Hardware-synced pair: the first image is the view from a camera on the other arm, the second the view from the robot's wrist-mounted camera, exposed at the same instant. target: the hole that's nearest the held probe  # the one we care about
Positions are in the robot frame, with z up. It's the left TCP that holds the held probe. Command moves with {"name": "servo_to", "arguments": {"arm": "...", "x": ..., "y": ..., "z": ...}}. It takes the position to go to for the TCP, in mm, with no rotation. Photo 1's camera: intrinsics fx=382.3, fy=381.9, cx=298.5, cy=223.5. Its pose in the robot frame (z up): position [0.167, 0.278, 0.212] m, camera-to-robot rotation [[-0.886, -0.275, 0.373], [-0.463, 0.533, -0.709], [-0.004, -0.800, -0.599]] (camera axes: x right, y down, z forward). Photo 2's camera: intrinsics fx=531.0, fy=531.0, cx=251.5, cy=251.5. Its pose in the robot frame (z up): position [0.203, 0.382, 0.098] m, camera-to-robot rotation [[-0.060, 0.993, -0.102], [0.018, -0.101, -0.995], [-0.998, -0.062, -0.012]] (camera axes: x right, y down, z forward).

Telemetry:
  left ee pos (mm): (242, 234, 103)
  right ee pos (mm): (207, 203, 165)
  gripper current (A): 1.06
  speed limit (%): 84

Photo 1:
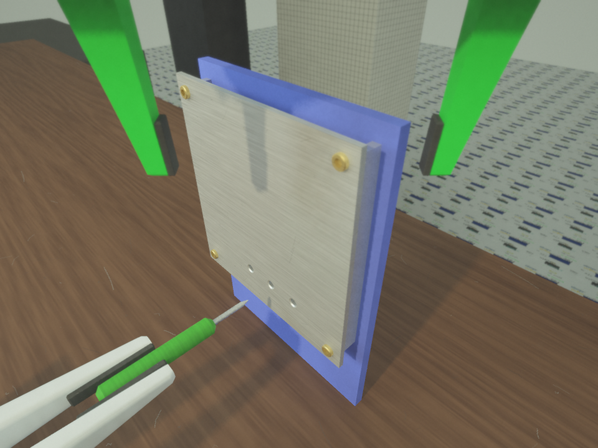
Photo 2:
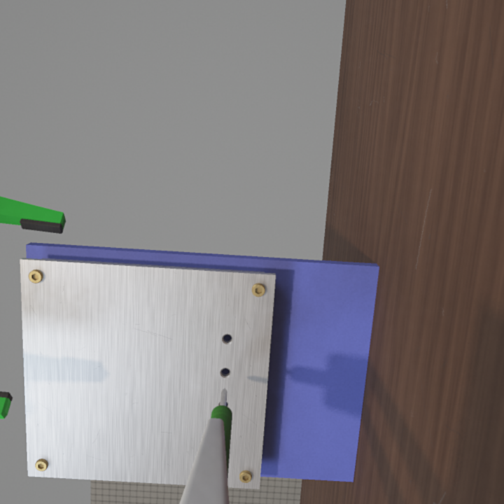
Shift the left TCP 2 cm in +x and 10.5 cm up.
{"name": "servo_to", "arguments": {"arm": "left", "x": 262, "y": 234, "z": 208}}

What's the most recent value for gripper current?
1.06 A

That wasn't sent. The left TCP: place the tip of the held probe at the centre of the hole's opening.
{"name": "servo_to", "arguments": {"arm": "left", "x": 238, "y": 223, "z": 103}}
